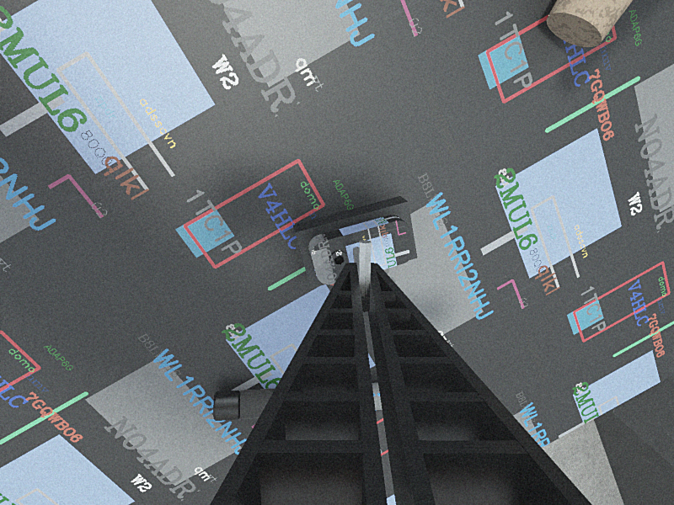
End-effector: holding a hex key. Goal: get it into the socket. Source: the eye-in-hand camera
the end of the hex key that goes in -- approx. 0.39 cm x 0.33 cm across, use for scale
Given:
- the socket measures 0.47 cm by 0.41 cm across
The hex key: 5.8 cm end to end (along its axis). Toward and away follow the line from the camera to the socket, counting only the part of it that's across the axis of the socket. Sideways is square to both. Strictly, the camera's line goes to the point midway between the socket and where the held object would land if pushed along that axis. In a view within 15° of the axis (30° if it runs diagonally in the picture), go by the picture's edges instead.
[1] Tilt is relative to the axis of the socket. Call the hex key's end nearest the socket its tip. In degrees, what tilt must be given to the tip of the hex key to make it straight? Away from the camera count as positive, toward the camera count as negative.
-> -8°
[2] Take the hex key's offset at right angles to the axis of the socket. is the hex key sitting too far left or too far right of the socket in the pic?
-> too far right
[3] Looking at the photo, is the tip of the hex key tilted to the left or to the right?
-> To the right.
